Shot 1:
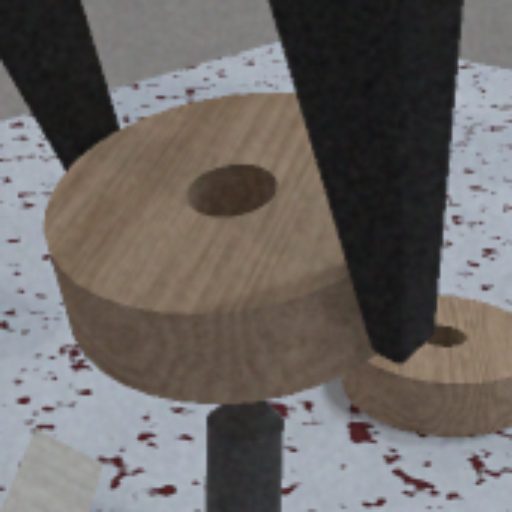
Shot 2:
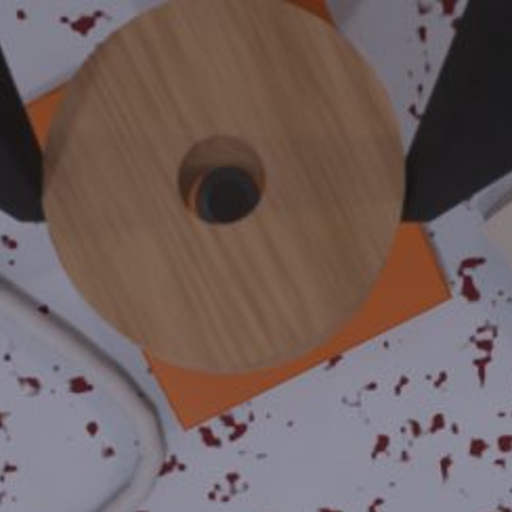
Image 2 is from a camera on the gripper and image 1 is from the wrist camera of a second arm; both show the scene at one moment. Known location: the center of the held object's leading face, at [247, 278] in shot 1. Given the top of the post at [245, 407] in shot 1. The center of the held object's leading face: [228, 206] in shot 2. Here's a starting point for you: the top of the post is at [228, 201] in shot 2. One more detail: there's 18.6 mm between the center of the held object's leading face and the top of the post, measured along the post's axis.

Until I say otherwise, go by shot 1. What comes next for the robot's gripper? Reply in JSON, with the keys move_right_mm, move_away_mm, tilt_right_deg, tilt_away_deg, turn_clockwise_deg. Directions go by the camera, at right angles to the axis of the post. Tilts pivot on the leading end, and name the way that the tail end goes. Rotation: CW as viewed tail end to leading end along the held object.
{"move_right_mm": 0.1, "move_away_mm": 0.0, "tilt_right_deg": 9, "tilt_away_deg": 14, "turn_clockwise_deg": 0}

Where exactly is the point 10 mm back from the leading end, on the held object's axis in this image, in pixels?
[236, 213]

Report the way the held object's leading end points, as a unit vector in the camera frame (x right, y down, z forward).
[0.12, 0.81, 0.57]

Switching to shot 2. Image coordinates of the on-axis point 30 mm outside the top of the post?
[228, 211]

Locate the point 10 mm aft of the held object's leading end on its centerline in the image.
[223, 187]

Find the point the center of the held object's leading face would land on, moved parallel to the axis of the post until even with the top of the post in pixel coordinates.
[228, 201]

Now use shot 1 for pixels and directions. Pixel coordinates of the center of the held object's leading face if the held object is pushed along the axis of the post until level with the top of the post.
[244, 407]
